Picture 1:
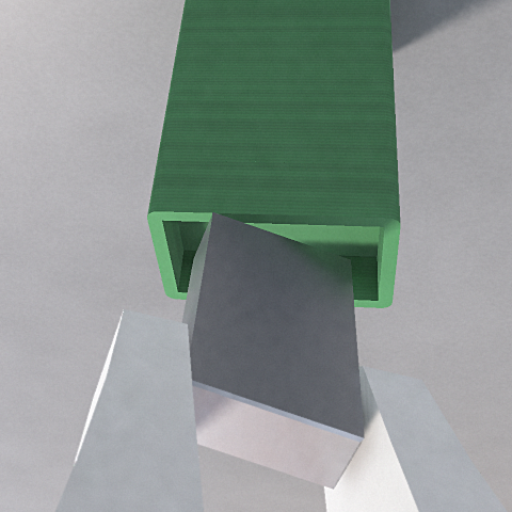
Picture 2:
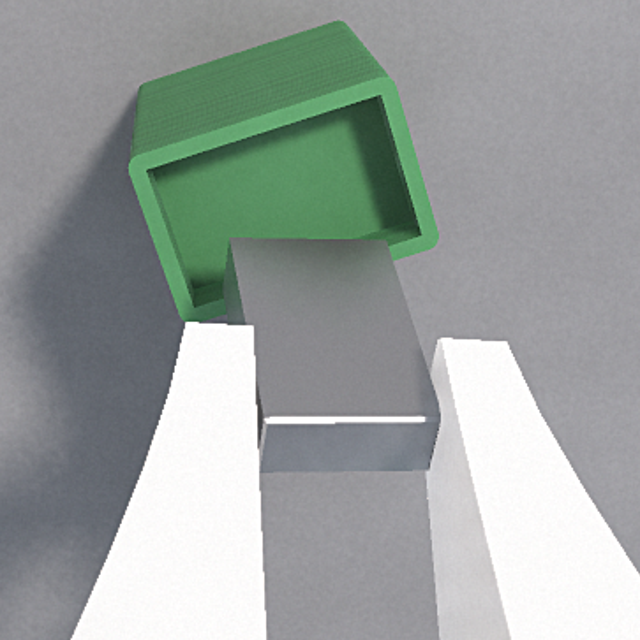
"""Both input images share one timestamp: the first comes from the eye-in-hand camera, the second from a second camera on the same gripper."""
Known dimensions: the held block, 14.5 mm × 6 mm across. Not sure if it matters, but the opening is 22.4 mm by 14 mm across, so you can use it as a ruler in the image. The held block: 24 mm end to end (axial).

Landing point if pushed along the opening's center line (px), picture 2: (301, 254)
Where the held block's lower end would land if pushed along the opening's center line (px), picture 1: (272, 234)
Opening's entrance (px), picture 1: (273, 262)
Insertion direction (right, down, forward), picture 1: [0.12, -0.75, 0.65]
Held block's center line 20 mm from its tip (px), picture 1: (263, 399)
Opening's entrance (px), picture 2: (285, 203)
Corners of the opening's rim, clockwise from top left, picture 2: (145, 170), (381, 94), (422, 235), (194, 307)
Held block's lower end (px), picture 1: (271, 257)

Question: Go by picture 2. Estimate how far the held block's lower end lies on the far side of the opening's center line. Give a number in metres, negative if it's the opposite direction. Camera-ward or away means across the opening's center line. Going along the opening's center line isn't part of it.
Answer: 0.0052

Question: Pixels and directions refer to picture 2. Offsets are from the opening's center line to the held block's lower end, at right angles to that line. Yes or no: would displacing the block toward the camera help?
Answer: Yes

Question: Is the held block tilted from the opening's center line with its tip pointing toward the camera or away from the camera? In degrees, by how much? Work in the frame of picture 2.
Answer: Toward, 22°

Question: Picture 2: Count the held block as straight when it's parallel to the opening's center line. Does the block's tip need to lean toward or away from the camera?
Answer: It needs to lean away from the camera.

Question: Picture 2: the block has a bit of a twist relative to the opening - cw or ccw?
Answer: cw

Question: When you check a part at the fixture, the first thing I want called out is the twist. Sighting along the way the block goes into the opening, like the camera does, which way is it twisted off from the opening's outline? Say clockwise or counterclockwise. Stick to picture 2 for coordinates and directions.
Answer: clockwise
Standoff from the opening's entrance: 0.0029 m
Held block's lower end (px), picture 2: (303, 263)
